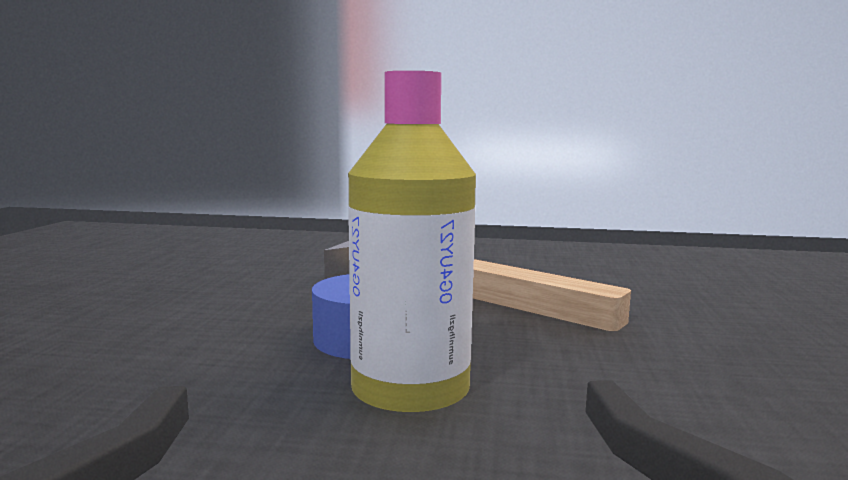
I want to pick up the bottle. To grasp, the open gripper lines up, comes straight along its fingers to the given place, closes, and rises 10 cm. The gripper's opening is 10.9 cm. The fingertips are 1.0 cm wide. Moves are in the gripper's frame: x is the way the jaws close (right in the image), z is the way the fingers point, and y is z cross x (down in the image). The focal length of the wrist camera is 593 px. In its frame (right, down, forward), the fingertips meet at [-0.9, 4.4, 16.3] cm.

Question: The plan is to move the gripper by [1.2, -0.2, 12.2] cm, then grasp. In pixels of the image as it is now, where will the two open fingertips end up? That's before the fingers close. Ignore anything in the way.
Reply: [300, 275] and [529, 274]

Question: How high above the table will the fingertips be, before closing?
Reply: 6.9 cm

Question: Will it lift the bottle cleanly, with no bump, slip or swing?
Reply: No.
